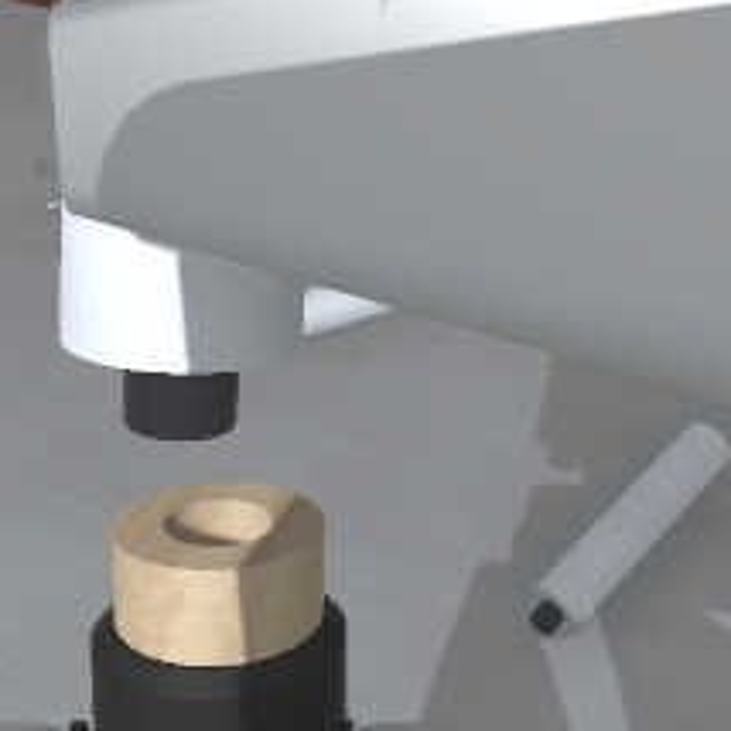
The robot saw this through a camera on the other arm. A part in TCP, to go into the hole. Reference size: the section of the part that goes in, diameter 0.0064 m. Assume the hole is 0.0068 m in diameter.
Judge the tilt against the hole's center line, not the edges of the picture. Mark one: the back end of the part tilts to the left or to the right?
right

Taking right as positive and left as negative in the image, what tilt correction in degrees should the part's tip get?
3°

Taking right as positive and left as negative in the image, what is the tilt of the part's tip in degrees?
-3°

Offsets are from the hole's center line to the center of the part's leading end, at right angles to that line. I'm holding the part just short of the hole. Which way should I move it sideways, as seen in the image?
Right.

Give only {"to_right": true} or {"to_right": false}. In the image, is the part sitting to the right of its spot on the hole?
{"to_right": false}

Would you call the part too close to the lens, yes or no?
Yes

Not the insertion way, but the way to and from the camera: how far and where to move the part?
3 mm farther from the camera

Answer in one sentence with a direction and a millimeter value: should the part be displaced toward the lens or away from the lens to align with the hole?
It should be displaced 3 mm away from the lens.
